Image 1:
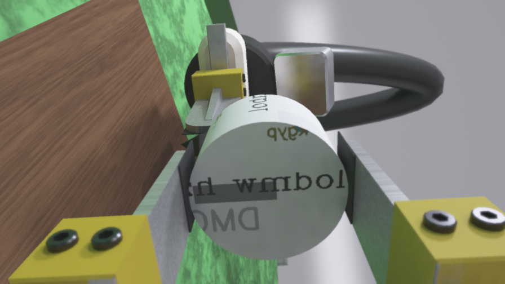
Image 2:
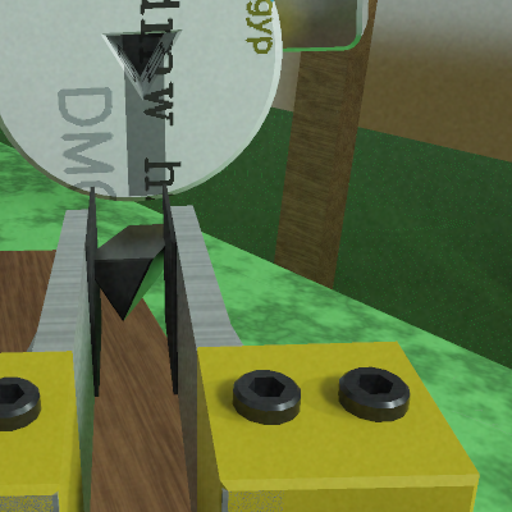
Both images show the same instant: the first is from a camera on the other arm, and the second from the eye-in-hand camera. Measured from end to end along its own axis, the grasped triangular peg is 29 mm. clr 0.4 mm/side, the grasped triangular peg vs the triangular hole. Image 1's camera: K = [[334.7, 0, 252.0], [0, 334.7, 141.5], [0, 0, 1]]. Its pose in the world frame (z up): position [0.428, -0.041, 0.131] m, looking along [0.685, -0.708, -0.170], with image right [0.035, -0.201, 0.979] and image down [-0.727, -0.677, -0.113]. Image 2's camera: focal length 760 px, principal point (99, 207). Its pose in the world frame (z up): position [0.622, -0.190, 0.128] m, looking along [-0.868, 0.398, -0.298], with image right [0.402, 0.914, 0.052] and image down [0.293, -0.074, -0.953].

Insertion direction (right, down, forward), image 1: [-0.01, 0.37, -0.93]
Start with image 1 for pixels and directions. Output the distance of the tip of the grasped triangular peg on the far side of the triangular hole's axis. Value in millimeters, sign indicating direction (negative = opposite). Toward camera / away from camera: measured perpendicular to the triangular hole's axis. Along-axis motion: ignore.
6
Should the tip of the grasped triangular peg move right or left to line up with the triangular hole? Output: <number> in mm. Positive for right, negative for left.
30
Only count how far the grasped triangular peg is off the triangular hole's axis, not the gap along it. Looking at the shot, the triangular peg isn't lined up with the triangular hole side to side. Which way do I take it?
Right
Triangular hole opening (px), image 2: (142, 55)
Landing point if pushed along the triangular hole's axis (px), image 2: (157, 230)
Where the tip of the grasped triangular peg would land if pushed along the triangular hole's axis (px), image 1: (190, 149)
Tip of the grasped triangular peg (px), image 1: (192, 145)
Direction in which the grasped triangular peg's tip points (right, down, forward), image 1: [-0.29, 0.15, -0.95]
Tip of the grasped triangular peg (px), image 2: (158, 240)
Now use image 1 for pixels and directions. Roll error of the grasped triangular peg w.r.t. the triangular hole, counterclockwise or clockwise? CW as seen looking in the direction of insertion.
Counterclockwise
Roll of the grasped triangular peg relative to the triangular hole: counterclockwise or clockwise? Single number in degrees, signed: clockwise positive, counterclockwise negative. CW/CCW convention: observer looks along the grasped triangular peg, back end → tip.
-5
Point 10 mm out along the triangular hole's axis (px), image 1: (268, 139)
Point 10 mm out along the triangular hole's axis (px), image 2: (144, 69)
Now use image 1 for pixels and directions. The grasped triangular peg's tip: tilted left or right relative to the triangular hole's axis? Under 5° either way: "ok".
Left
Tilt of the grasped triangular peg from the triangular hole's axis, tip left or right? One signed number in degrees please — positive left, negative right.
18
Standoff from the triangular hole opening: 4 mm
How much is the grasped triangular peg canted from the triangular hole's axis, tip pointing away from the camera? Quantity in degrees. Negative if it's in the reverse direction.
-9
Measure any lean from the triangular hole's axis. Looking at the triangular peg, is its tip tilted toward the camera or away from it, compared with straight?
toward
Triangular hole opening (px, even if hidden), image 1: (269, 149)
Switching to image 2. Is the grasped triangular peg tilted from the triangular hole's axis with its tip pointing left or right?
Right
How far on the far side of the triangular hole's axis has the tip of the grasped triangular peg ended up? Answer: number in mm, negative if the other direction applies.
30
